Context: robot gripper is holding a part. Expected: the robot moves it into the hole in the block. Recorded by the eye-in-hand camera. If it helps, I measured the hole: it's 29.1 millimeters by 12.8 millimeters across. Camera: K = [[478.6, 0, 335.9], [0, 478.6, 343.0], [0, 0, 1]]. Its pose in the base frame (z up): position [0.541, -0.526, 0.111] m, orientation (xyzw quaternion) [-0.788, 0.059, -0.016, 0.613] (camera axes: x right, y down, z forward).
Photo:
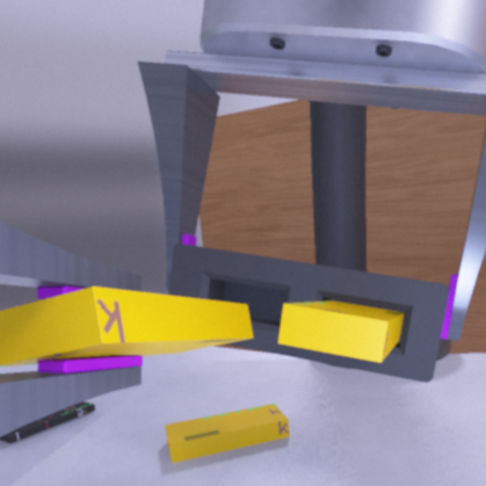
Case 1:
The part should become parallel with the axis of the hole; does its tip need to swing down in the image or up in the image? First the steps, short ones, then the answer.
Tip at (211, 329)
50 mm back along its center line: (83, 329)
If it were straight, that would be at (98, 346)
The difference has a component of 19.0 px up in the image
At about 4.95 px/mm, that's 19.0 / 4.95 = 3.8 mm
Its back end leans asin(3.8 / 50) = 4° that way, so its tip points down in the image
=> Up
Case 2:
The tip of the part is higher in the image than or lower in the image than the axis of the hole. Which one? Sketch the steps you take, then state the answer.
Tip at (211, 329), hole at (242, 302)
Gap along the axis ≈ 25.5 mm
Pushed straight in, it lands at (244, 324)
Its miss has a component of 22.3 px down in the image
Scale that way ≈ 2.83 px/mm
Offset = 22.3 / 2.83 = 7.9 mm
=> Lower
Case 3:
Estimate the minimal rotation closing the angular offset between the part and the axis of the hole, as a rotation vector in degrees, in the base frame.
[4, -1, 4]
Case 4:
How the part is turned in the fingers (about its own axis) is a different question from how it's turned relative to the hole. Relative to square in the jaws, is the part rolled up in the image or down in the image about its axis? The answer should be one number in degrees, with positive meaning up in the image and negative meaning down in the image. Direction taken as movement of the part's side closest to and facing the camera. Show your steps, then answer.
Across its tip, its midline runs from (208, 313) to (214, 345)
Square in the fingers, that would run from (211, 312) to (211, 346)
So it's rolled about 11° up in the image
=> 11
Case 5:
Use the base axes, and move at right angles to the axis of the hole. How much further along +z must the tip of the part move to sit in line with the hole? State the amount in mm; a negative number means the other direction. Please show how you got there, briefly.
Move down in the image ≈ -7.9 mm, along [0.03, -0.17, -0.98]
Move farther from the camera ≈ -0.4 mm, along [-0.95, 0.29, -0.08]
z: -7.9 × -0.98 + -0.4 × -0.08 = 7.8 mm
=> 7.8
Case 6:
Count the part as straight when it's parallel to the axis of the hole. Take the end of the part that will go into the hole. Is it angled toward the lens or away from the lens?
Toward the lens
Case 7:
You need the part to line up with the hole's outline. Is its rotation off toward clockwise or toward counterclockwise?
It's off toward counterclockwise.
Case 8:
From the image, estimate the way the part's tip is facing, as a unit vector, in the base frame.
[0.36, 0.90, -0.23]
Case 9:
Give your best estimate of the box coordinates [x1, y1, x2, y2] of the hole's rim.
[203, 278, 284, 327]
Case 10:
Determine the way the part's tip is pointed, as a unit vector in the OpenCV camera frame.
[0.27, -0.03, 0.96]
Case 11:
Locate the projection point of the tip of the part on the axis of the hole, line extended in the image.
(209, 303)
